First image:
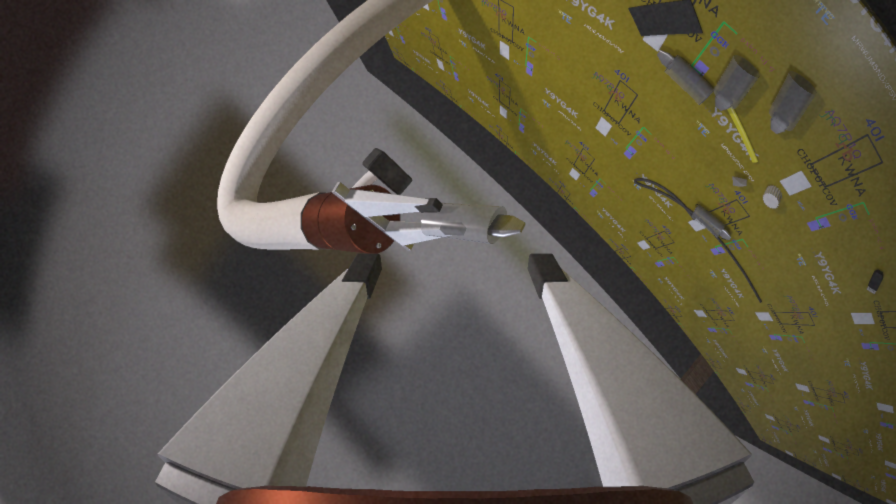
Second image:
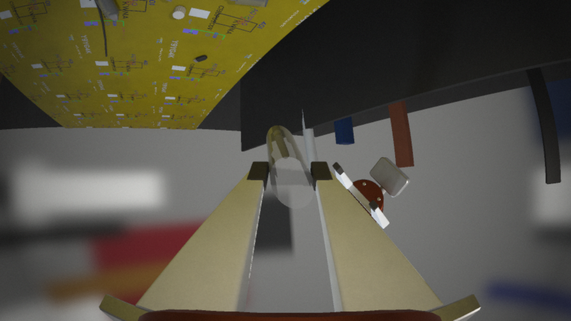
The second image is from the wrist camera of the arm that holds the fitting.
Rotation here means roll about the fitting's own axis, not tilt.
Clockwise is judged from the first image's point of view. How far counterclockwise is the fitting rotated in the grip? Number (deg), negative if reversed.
-20

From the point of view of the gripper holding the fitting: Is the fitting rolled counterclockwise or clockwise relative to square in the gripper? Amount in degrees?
Counterclockwise, 20 degrees

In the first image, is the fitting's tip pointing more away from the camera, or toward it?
Toward

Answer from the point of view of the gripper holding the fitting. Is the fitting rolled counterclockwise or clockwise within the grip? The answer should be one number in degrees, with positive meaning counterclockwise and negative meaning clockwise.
20
